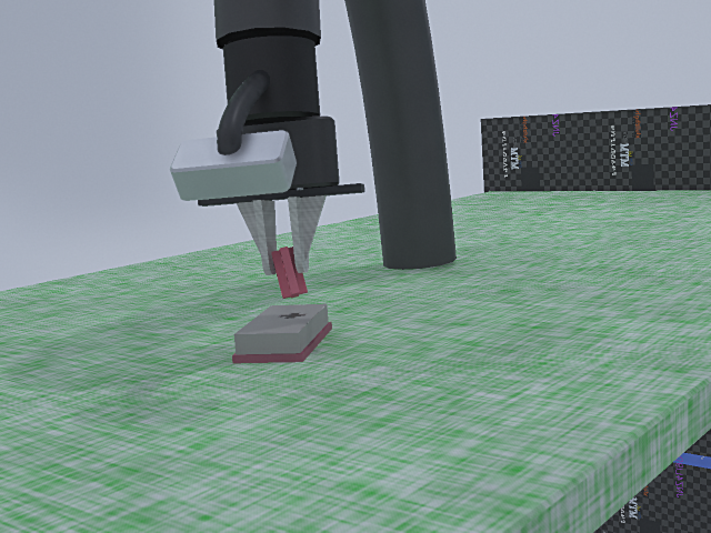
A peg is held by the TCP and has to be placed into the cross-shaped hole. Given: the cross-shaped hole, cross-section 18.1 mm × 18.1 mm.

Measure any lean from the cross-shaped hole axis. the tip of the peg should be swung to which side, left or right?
left

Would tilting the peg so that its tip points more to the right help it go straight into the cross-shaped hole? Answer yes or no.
no

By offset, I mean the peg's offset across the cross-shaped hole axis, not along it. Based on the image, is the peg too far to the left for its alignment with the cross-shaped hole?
No

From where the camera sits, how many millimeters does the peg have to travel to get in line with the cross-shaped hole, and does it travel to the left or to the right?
3 mm, to the left

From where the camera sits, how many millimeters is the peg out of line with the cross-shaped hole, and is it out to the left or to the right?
3 mm, to the right

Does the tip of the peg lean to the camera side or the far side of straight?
It leans to the camera side, by 19.2°.
